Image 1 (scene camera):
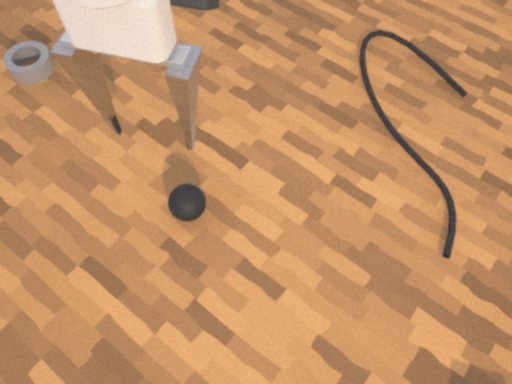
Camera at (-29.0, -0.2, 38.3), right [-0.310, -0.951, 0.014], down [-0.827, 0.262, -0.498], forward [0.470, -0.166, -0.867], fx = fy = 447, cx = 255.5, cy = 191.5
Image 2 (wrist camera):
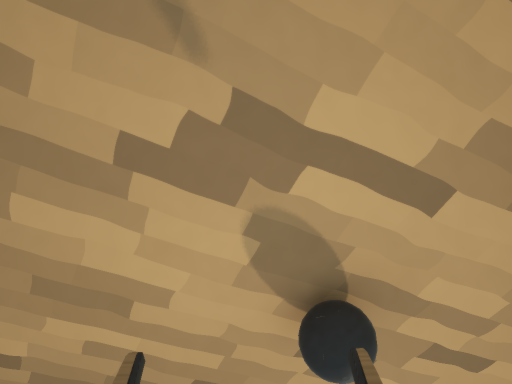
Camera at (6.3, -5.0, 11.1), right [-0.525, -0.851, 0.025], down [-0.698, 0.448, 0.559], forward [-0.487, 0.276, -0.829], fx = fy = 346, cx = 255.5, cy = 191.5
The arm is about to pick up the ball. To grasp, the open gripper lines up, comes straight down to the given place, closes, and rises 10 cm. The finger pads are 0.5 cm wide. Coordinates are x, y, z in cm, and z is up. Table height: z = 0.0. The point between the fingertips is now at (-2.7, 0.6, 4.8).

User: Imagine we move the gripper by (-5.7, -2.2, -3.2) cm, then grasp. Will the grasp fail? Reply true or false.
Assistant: false

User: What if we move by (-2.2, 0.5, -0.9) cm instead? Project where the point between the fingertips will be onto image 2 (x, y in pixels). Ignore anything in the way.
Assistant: (267, 362)

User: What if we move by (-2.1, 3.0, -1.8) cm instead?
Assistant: (213, 359)

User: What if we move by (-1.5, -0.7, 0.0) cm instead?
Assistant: (289, 368)

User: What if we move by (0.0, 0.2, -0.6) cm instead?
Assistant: (242, 339)
